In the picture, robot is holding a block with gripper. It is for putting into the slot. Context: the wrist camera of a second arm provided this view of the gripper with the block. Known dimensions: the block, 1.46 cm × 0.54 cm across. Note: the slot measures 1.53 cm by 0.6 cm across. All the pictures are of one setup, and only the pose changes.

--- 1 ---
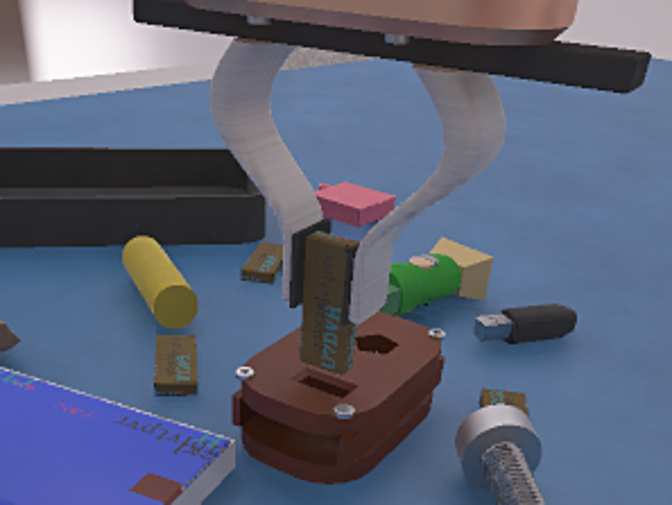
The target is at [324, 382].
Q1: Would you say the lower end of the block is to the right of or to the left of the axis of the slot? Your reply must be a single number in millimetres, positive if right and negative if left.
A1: 0.0
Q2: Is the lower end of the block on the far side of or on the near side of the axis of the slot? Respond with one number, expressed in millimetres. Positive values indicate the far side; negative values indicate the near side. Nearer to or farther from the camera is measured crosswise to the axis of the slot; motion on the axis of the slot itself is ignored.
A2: 0.0
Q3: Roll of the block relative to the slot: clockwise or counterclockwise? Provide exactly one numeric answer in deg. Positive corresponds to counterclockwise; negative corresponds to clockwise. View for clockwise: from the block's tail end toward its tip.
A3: 0.0
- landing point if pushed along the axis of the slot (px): [324, 382]

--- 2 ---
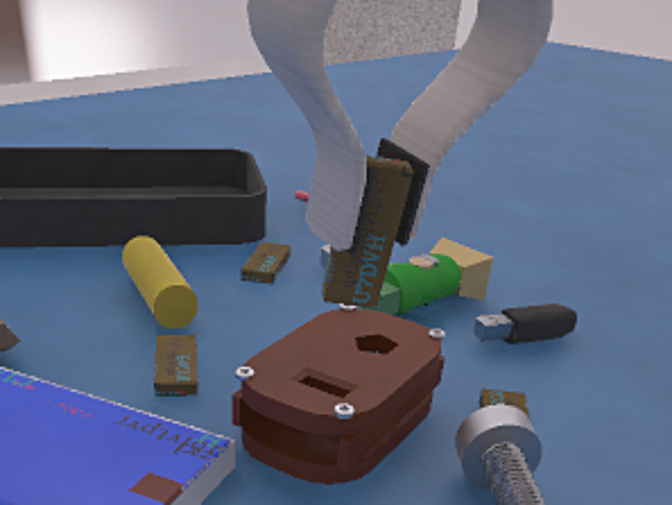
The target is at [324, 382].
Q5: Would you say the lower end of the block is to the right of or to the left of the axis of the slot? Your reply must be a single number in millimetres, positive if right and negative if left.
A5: 4.8
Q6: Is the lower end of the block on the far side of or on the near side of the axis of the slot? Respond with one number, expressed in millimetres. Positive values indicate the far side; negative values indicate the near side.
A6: -2.5
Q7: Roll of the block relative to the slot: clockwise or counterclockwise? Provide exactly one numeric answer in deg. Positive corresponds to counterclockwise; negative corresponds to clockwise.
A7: 38.9
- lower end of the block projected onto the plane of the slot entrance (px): [340, 388]

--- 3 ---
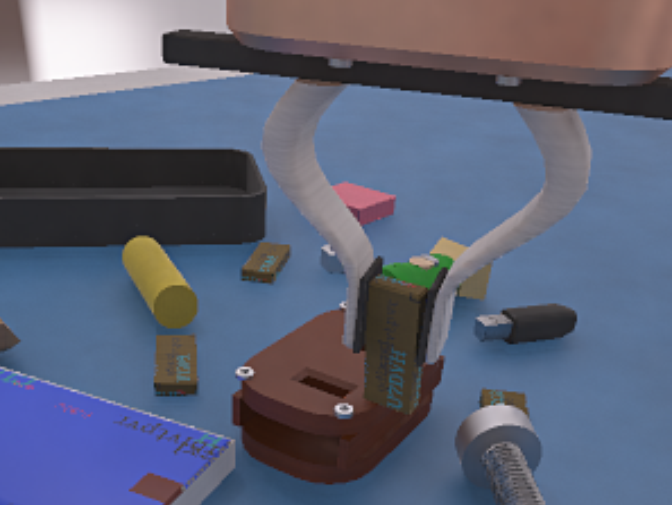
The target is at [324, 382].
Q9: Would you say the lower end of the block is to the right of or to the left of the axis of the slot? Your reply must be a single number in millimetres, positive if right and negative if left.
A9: 19.7
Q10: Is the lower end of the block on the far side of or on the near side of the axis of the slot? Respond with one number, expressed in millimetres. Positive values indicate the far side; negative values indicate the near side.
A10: -9.0
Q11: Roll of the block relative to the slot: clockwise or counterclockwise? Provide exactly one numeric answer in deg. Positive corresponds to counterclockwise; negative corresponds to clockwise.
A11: -0.4
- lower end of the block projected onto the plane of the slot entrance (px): [390, 405]

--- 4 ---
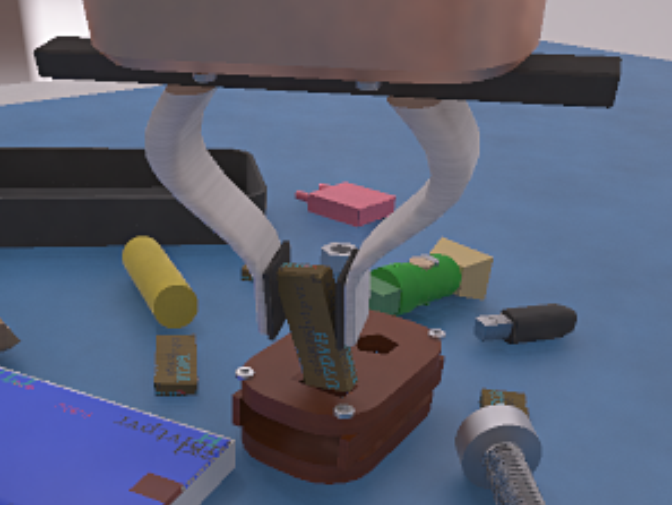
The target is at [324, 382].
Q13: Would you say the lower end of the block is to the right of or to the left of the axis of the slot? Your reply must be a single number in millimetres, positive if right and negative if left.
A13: 2.4
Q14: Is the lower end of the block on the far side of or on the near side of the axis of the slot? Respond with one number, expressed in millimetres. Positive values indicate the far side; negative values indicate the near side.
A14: -5.3
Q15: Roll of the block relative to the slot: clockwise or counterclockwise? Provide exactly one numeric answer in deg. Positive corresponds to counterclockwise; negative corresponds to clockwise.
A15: -0.3
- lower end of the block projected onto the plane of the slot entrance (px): [331, 392]

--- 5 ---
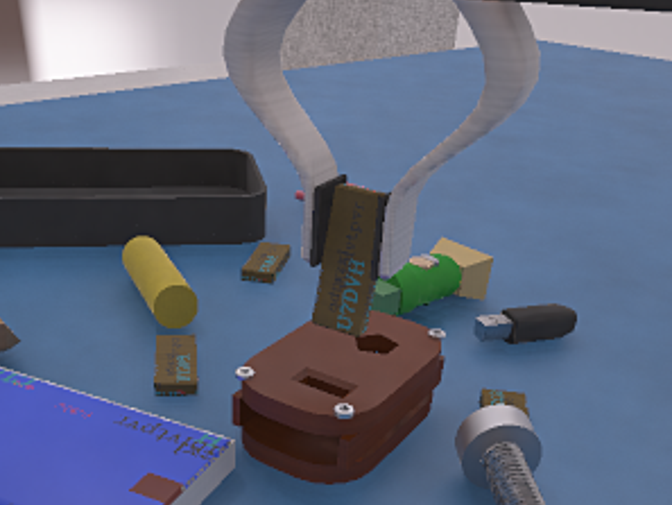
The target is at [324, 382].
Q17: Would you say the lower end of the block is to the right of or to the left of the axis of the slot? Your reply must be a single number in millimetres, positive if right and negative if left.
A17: 2.7
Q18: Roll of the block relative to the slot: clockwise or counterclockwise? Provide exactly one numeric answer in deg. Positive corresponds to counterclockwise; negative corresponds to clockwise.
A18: 6.3
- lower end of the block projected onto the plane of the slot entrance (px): [333, 382]

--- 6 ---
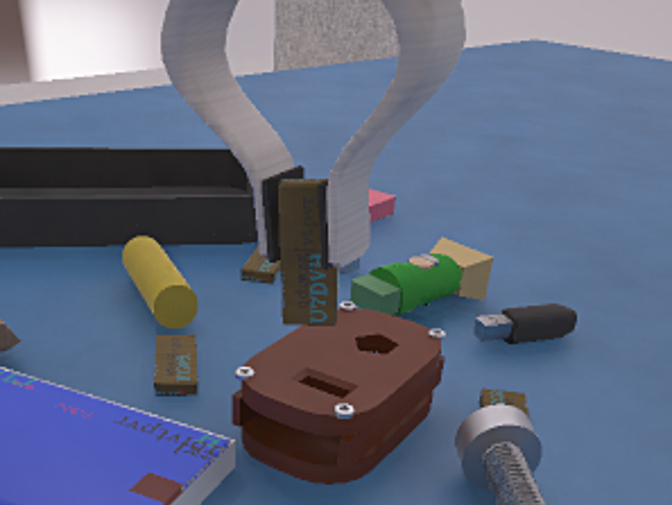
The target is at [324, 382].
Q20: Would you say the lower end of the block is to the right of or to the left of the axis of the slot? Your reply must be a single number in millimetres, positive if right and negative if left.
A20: -5.2
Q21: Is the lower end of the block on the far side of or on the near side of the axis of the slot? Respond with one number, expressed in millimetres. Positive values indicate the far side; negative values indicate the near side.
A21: -2.7
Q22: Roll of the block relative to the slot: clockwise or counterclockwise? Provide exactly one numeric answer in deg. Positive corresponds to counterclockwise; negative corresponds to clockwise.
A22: 27.6
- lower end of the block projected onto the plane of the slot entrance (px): [306, 385]

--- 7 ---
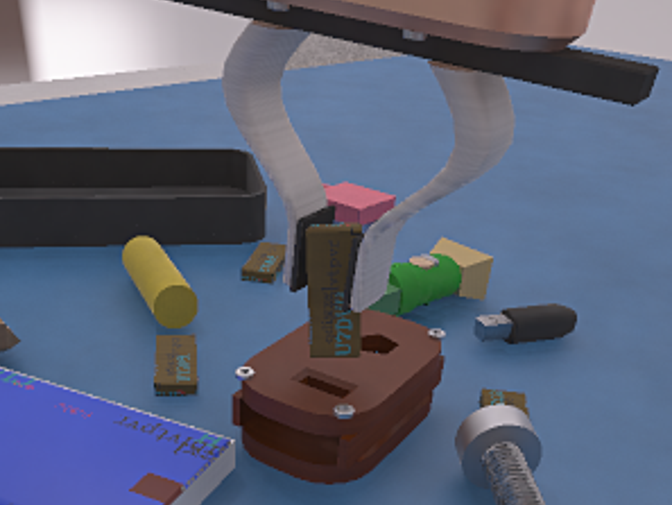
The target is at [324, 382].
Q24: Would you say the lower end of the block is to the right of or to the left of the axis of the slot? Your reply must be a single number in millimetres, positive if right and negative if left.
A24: 2.5
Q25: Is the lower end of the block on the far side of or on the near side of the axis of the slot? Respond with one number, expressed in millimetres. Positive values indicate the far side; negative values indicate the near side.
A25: 4.6
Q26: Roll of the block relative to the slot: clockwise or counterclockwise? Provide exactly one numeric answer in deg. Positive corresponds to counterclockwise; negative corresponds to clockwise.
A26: 30.0
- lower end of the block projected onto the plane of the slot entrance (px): [333, 375]

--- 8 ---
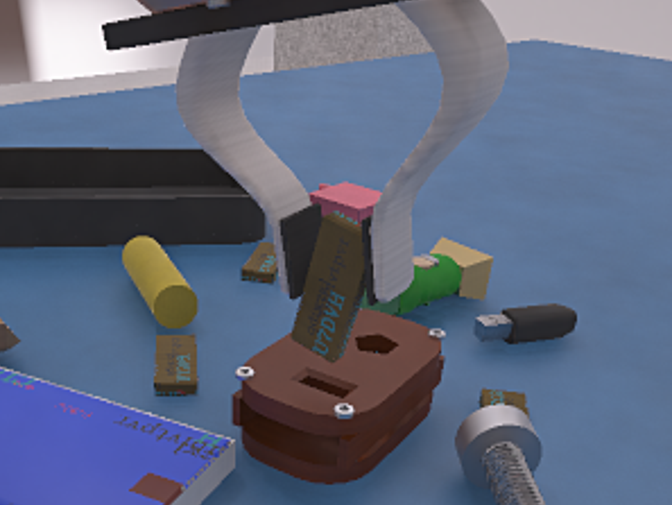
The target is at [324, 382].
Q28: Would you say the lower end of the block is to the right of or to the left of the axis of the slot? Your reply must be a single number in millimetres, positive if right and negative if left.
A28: -3.1
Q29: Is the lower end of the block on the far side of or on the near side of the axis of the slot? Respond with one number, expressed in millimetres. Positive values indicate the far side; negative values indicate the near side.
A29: -4.9
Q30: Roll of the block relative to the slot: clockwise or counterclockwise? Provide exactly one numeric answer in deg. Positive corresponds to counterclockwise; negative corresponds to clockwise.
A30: 0.0
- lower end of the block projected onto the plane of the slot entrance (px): [313, 390]
